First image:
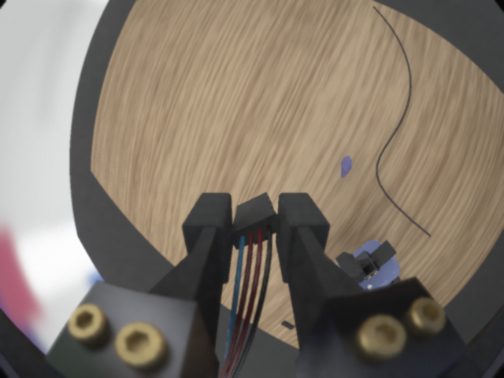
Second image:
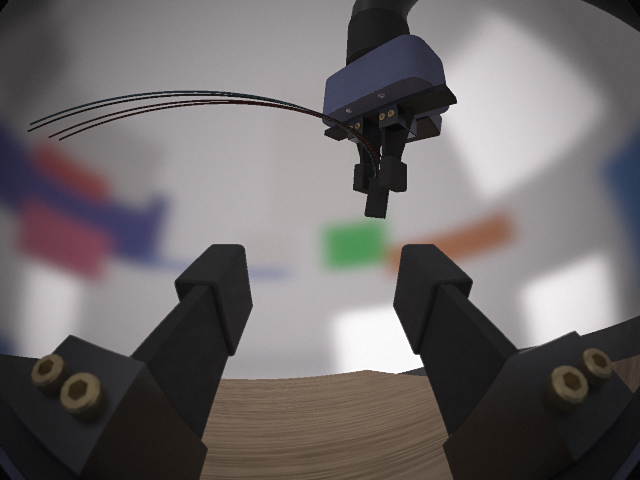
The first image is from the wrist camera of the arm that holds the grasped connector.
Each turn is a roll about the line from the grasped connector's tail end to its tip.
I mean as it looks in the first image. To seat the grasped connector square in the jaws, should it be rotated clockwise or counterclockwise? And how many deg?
Clockwise, 26 deg
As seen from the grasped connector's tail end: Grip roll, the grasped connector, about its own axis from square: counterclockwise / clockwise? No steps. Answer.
Counterclockwise
